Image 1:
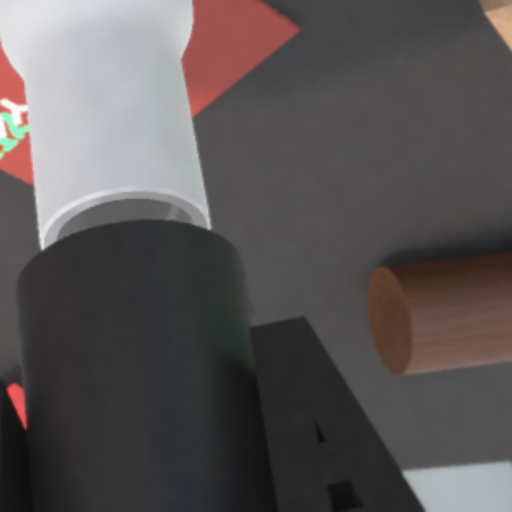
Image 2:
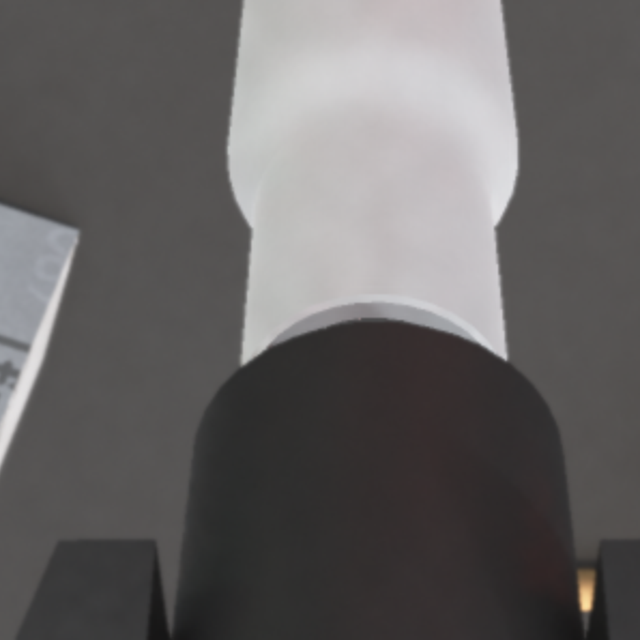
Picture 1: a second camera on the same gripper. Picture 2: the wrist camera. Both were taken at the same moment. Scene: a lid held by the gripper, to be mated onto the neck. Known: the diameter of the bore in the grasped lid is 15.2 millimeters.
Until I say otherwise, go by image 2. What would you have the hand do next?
It's lined up and straight, so push it straight on.
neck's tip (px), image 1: (125, 237)
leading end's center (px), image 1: (129, 281)
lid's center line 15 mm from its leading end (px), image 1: (153, 450)
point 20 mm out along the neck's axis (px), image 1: (156, 460)
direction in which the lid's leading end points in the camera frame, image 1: [-0.08, -0.75, 0.65]
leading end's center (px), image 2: (378, 464)
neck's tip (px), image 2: (374, 406)
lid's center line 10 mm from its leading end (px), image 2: (378, 611)
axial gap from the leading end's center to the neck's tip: 4.3 mm
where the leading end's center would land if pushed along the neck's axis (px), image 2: (377, 409)
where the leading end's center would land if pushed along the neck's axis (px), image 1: (123, 237)
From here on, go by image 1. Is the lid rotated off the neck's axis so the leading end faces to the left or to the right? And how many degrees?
left, 0.2°
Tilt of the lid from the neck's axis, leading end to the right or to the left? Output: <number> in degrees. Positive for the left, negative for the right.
0.2
